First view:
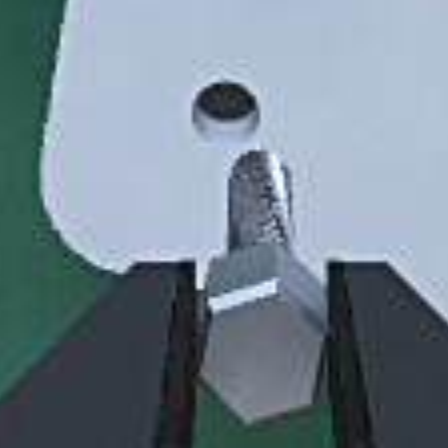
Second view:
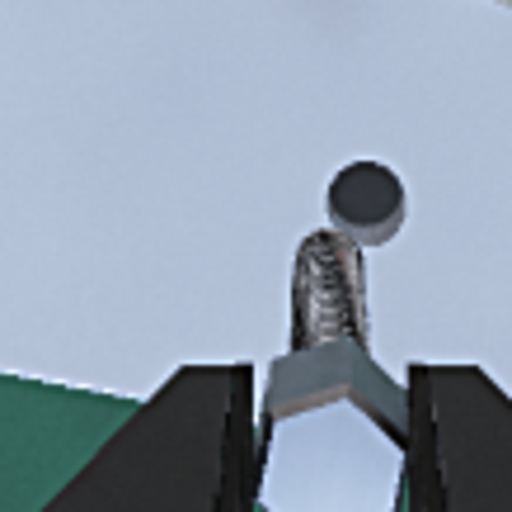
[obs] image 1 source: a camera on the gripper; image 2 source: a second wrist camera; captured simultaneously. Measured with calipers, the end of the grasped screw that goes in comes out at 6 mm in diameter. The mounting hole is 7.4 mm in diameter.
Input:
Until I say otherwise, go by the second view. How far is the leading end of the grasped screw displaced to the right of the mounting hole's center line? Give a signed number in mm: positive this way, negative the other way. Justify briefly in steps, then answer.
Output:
Leading end at [328, 262], mounting hole at [366, 203]
Gap along the axis ≈ 12.6 mm
Pushed straight in, it lands at [327, 209]
Its miss has a component of 38.8 px left
Scale that way ≈ 10.87 px/mm
Offset = 38.8 / 10.87 = 3.6 mm
So: -3.6
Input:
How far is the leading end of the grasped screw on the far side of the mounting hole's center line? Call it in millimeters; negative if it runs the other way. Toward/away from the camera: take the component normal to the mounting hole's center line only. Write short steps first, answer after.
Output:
The second view: leading end at [328, 262], mounting hole at [366, 203]
The first view: leading end at [259, 178], mounting hole at [225, 114]
Let g be the gap along the axis, d the offset away from the second view's camera, and s the offset to the right in the second view
s ≈ -3.6 mm
In the second view it looks 4.0 mm out along the axis: 0.31 g + 0.95 d + 0.04 s = 4.0
In the first view it looks 5.4 mm out along the axis: 0.48 g - 0.88 d + 0.09 s = 5.4
Solving: g = 12.5 mm, d = 0.3 mm
So: +0.3
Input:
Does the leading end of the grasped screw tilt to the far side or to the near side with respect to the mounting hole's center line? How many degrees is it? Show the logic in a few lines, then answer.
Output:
Leading end at [328, 262]
20 mm back along its center line: [330, 409]
If it were straight, that would be at [330, 378]
The difference has a component of 31.6 px to the far side
At about 16.35 px/mm, that's 31.6 / 16.35 = 1.9 mm
Its rear end leans asin(1.9 / 20) = 5° that way, so its leading end points to the near side
So: near side, 5 degrees
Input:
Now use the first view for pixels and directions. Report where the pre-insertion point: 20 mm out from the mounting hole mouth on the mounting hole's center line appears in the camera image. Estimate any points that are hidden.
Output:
[220, 230]
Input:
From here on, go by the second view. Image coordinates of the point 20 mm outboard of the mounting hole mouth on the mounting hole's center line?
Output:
[375, 293]
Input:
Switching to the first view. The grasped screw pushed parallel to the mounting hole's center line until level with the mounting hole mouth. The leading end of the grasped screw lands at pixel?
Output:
[258, 110]
